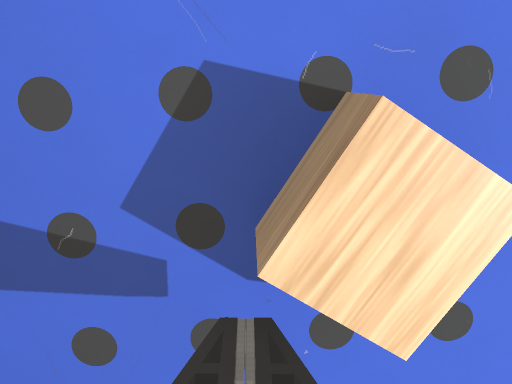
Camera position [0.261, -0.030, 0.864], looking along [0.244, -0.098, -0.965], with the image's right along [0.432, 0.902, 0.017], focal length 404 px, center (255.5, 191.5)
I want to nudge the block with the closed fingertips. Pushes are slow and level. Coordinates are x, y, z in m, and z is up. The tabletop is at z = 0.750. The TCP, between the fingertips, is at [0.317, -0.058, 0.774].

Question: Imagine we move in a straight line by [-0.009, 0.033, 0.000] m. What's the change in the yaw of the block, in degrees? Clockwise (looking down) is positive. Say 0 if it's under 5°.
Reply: 0

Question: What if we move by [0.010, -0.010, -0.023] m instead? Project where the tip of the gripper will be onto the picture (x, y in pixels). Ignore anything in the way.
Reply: [232, 331]
